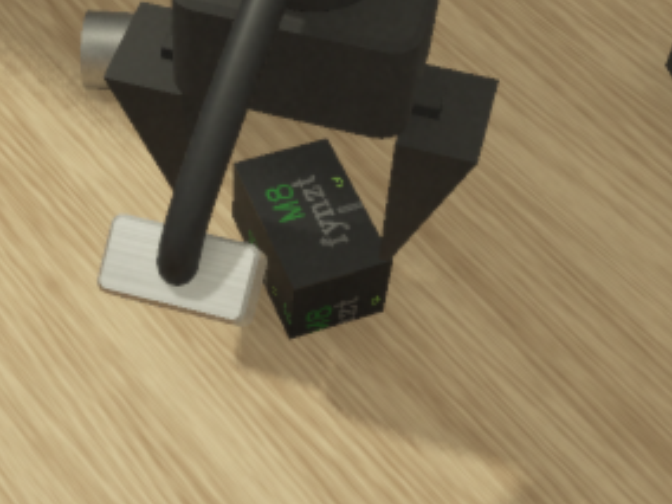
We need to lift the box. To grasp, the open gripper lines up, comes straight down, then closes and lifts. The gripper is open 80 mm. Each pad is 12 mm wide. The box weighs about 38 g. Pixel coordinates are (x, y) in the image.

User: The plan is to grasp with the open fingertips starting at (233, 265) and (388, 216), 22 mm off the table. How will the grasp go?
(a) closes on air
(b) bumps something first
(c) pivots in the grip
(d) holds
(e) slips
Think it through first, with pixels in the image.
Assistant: Way in: clear.
The fingers overlap it by 18 mm from their tips.
Width at the pads: 48 mm
Once gripped, the pads press on it head-on.
Weight: about 38 g
Center of mass: (308, 237), 4 mm horizontally from the middle of where it's gripped
The pads can hold that.
Answer: d
